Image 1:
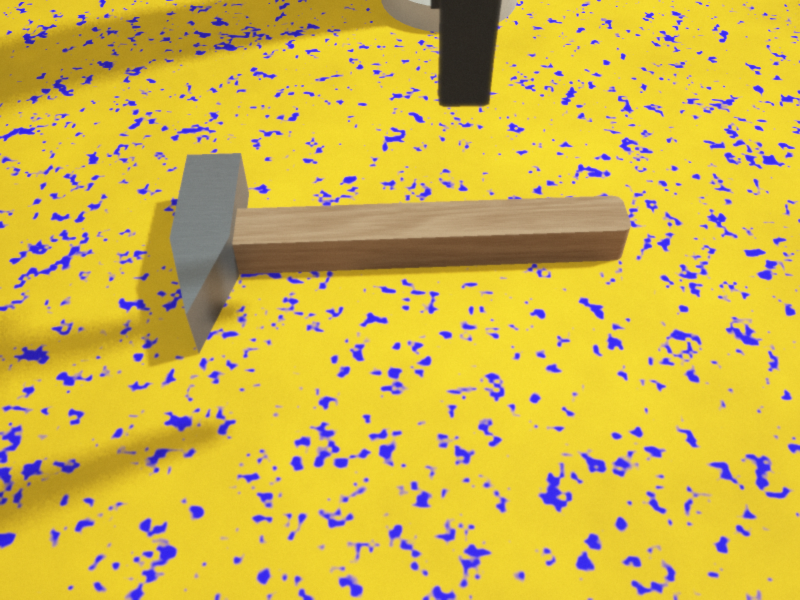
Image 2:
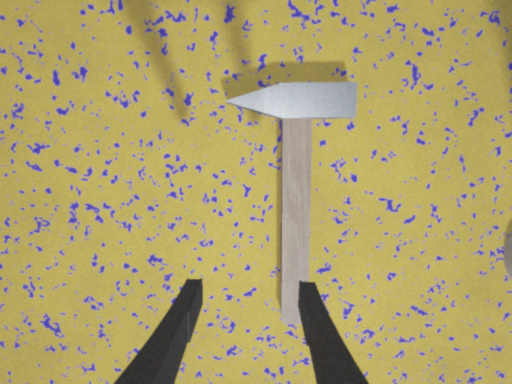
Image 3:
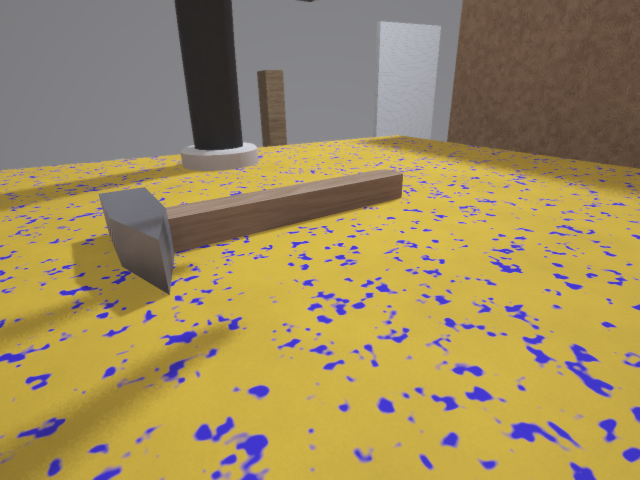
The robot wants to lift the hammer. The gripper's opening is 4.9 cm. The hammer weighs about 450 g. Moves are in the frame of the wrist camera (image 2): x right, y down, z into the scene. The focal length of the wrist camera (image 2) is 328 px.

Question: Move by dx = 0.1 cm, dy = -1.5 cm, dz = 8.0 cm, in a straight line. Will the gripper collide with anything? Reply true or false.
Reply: false

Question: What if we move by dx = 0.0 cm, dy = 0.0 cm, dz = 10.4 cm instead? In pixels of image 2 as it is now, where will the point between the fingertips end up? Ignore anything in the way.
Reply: [252, 253]

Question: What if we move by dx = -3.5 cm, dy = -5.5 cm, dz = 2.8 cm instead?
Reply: [192, 185]

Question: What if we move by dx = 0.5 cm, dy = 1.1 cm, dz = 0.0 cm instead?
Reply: [260, 313]

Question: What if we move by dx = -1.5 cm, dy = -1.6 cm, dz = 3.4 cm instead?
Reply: [227, 249]

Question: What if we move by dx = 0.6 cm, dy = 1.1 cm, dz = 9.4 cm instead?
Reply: [259, 270]

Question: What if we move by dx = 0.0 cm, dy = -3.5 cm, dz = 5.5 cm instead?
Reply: [251, 215]

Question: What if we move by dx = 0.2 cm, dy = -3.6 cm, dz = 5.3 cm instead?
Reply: [254, 214]
